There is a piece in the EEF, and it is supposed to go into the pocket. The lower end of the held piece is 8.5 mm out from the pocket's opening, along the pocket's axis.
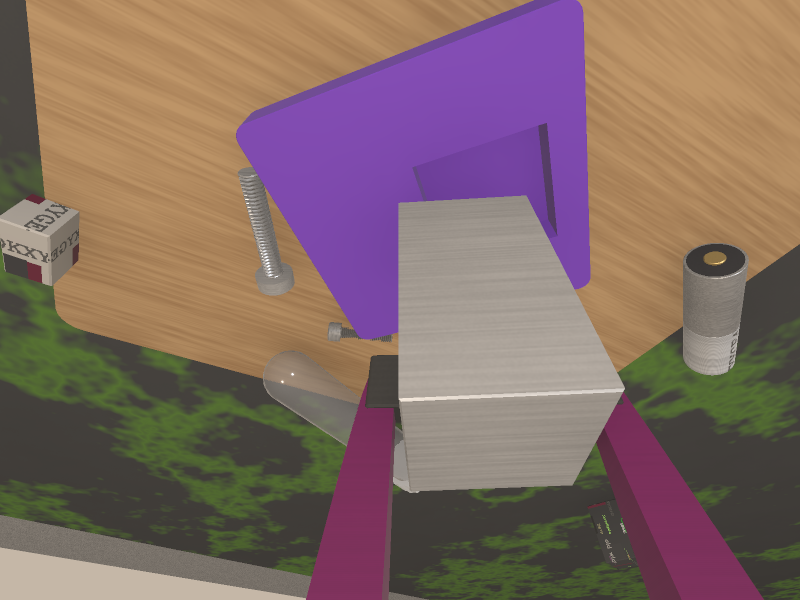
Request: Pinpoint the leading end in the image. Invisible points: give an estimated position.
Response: x=459, y=250
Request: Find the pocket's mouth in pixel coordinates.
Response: x=489, y=204
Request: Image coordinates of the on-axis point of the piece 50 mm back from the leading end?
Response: x=481, y=361
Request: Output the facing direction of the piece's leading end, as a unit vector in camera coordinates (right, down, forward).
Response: [-0.01, -0.67, 0.74]
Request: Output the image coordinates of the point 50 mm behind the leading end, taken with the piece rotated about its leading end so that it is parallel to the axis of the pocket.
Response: x=481, y=361
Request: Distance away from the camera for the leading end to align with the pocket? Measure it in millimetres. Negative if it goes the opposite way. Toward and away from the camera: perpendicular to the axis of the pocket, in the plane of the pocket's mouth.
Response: -10
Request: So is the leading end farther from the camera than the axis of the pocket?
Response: Yes
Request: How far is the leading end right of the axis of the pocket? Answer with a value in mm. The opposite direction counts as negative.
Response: -14
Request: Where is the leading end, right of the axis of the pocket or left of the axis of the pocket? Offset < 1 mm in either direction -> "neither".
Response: Left
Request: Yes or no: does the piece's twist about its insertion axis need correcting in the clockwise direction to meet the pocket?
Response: No
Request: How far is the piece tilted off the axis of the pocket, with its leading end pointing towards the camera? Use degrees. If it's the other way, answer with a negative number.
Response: 0
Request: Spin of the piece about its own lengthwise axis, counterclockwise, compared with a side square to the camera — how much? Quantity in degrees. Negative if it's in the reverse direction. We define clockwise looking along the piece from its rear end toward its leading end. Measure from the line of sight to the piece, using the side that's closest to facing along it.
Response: -11
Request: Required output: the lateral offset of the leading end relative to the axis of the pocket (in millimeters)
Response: 17 mm
